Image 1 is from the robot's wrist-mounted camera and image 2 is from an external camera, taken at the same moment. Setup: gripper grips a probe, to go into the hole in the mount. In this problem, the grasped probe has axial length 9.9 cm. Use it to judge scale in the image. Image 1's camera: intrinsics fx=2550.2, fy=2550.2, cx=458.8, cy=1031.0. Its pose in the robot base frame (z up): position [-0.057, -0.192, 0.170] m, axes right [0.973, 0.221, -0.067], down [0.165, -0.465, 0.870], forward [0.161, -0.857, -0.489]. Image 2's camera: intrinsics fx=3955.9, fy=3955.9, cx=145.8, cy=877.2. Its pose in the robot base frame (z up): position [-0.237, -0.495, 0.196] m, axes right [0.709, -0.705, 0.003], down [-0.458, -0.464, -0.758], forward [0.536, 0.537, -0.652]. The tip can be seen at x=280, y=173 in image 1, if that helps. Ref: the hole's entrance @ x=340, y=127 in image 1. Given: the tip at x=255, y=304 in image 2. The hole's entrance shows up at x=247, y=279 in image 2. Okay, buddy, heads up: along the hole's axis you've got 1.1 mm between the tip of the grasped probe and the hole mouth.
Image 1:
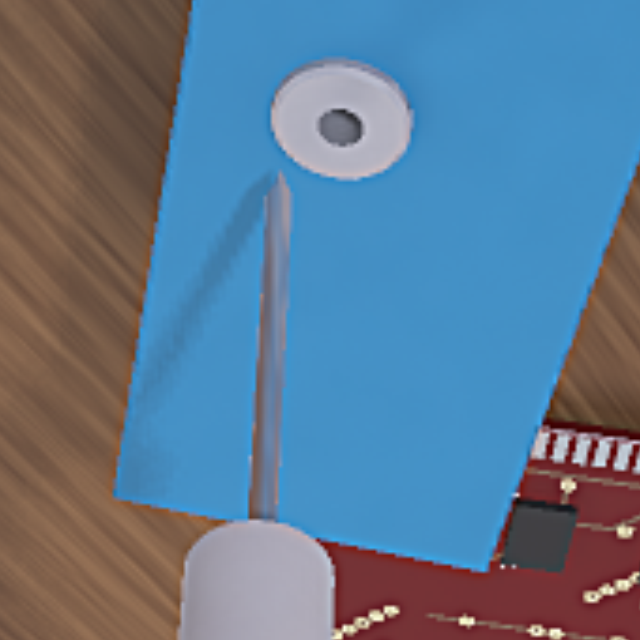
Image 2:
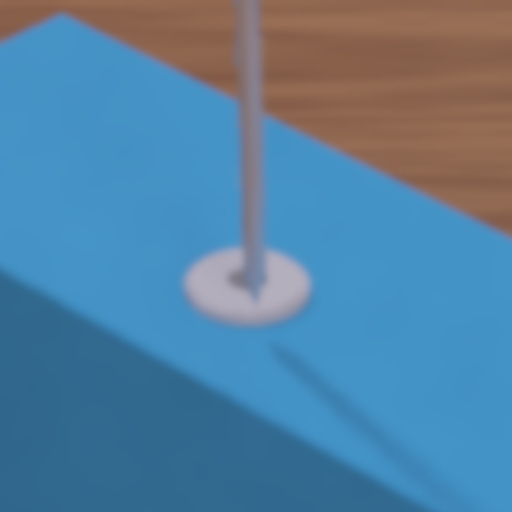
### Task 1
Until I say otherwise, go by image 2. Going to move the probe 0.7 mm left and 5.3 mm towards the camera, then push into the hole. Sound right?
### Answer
No. That move goes the wrong way. Swing the probe's rear end 3° right and 7° towards the camera, pivoting on its tip. Shift the probe 0.7 mm left and 5.3 mm away from the camera. Then guide it straight in.
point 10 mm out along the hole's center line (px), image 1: x=327, y=232
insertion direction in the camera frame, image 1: [0.07, -0.87, 0.49]
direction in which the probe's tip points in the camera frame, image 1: [-0.01, -0.82, 0.57]
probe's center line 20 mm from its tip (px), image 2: x=248, y=56
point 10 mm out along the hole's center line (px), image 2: x=249, y=165
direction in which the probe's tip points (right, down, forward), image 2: [0.04, 0.83, 0.56]
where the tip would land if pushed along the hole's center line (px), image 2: x=255, y=316
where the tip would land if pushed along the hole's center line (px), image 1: x=282, y=162
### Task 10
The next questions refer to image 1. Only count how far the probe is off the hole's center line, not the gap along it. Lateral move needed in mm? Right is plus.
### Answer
3.6 mm
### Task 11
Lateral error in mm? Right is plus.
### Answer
-3.6 mm
